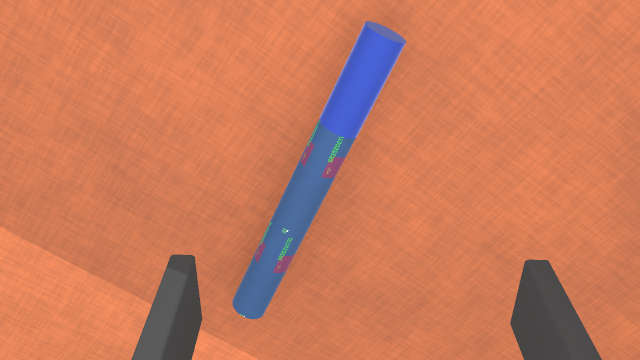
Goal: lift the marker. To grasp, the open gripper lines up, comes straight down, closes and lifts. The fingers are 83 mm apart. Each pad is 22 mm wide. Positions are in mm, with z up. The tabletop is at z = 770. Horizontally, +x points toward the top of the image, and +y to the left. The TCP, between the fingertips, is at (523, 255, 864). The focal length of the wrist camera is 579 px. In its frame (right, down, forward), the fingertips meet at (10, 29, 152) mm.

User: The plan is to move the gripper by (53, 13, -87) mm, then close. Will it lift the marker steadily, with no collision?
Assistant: No.
